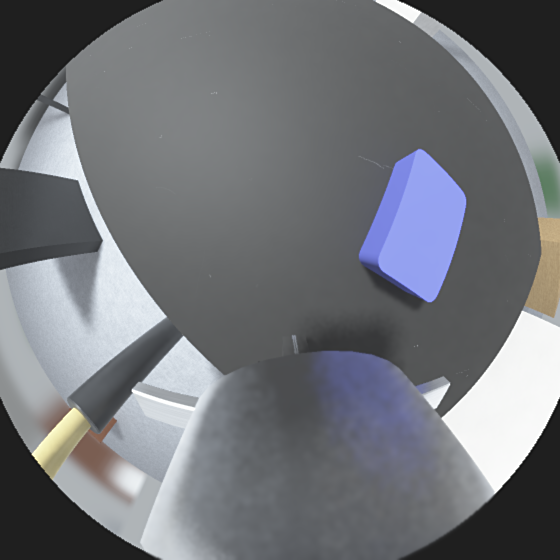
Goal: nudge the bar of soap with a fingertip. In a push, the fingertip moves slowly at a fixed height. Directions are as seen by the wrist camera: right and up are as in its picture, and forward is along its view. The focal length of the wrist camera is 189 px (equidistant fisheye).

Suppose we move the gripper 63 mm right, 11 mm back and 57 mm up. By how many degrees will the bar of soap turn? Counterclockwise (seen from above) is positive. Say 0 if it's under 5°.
0

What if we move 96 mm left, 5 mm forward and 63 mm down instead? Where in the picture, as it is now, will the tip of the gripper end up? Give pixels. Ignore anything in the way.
[167, 404]

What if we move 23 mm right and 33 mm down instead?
[328, 389]

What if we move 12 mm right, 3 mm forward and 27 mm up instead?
[313, 295]
